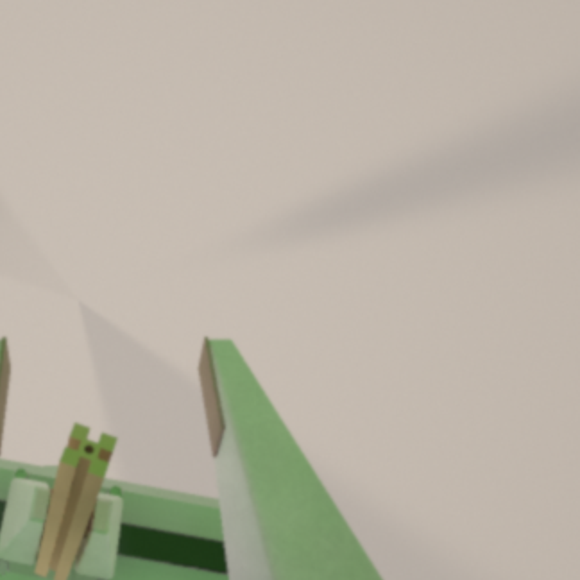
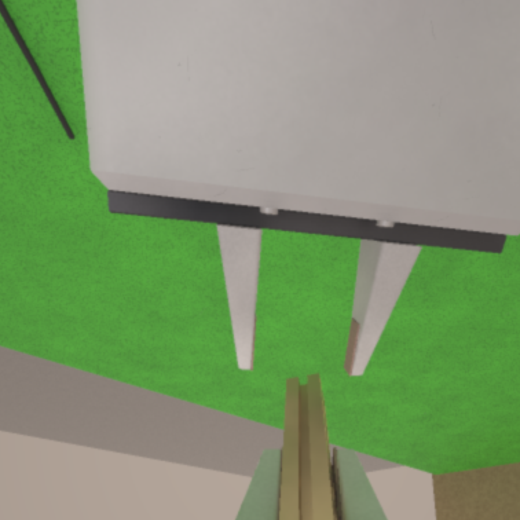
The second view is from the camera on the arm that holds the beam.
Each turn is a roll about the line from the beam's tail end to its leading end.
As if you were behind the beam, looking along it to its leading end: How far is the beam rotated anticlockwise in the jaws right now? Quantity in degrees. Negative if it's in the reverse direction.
+11
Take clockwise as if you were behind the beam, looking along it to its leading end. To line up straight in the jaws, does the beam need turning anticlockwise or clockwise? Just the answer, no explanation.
clockwise
